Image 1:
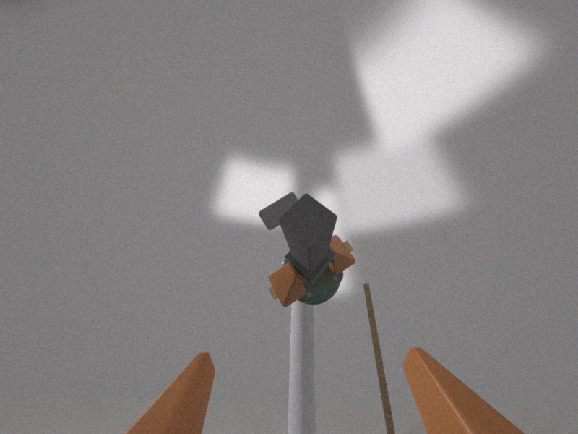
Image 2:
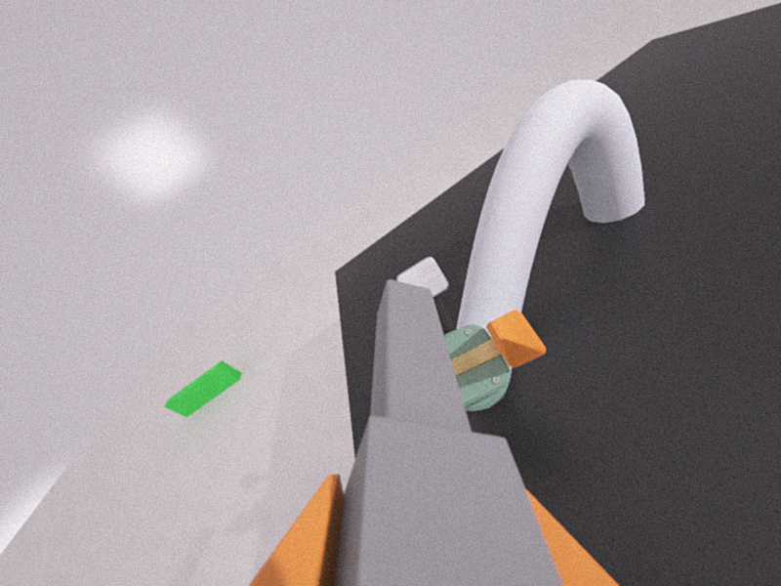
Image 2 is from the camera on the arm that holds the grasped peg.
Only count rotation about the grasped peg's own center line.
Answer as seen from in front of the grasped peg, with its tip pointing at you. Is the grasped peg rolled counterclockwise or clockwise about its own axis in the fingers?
Counterclockwise
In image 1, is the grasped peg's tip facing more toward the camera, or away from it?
Toward
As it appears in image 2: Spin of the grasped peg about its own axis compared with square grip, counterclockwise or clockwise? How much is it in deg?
16.5° clockwise
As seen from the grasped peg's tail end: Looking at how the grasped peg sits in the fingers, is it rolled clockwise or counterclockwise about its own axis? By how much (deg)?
16.5° clockwise
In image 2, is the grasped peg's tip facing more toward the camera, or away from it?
Away
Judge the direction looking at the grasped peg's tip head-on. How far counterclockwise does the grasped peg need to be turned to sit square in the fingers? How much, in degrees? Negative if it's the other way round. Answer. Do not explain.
-16.5
